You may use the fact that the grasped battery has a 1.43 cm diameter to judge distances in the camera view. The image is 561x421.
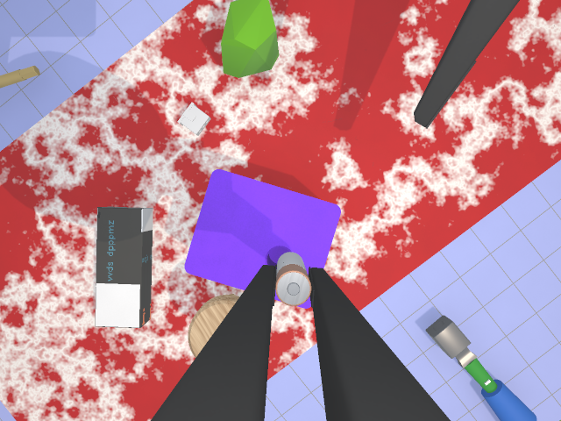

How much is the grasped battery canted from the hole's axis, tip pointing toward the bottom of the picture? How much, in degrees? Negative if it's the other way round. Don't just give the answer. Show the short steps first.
Tip at (290, 265)
50 mm back along its center line: (293, 288)
If it were straight, that would be at (293, 288)
The difference has a component of 0.0 px toward the bottom of the picture
At about 2.53 px/mm, that's 0.0 / 2.53 = 0.0 mm
Its tail end leans asin(0.0 / 50) = 0° that way
Answer: 0

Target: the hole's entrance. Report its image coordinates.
(279, 260)

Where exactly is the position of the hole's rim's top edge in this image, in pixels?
(279, 247)

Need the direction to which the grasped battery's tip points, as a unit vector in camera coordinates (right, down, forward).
[0.00, -0.03, 1.00]

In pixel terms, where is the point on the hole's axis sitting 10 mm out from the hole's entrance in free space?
(279, 263)

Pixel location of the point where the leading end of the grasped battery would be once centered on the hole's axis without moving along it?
(279, 264)

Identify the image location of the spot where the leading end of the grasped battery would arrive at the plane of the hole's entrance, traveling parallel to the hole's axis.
(289, 260)

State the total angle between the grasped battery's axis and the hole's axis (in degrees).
0 deg
